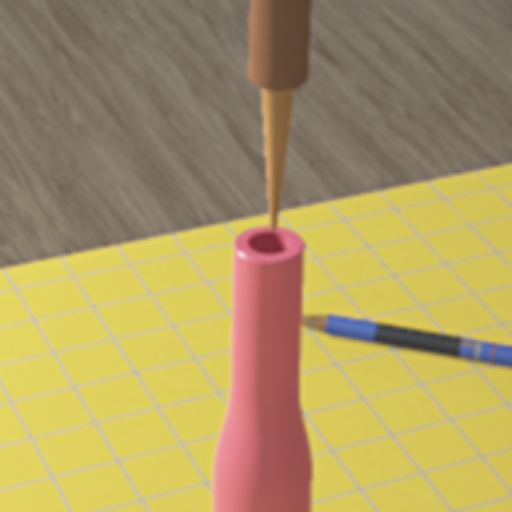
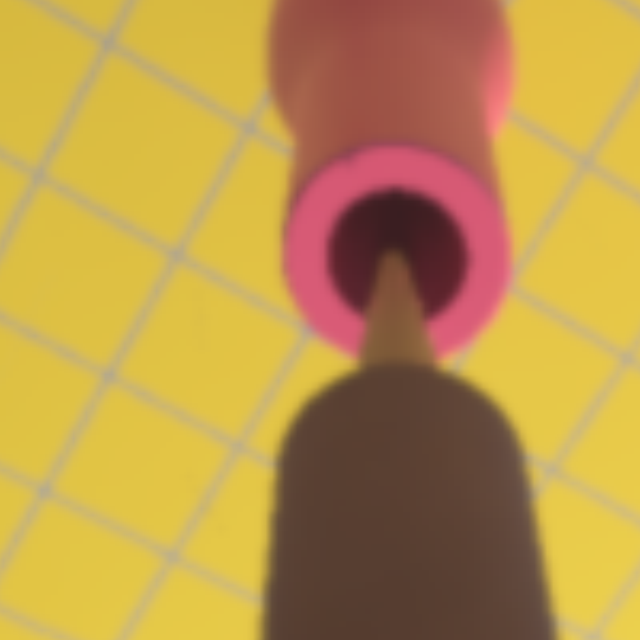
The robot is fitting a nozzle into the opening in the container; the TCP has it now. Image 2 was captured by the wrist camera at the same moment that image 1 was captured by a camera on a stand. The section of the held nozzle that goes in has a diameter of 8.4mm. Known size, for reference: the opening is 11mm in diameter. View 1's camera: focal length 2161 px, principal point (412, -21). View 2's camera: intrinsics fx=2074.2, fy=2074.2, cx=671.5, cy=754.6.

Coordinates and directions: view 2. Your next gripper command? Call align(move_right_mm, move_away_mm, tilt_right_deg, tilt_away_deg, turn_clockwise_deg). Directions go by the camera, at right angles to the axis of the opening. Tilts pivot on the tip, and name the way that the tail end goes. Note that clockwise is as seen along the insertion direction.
align(0.4, 0.9, 0, 1, 0)
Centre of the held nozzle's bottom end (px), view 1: (273, 228)
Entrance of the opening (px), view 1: (269, 242)
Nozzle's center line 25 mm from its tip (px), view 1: (276, 140)
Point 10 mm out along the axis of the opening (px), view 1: (270, 207)
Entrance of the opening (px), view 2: (397, 258)
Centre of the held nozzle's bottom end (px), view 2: (392, 263)
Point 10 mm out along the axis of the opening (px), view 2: (399, 300)
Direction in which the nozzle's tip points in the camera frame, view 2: [-0.13, -0.50, 0.86]
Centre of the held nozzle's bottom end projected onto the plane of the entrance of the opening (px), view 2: (392, 246)
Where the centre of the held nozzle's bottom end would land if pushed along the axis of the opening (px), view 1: (273, 243)
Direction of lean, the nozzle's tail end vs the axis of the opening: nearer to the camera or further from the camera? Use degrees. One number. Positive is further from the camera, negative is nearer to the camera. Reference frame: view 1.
-1
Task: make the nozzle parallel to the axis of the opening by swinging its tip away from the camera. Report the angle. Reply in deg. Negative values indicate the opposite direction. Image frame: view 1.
-1
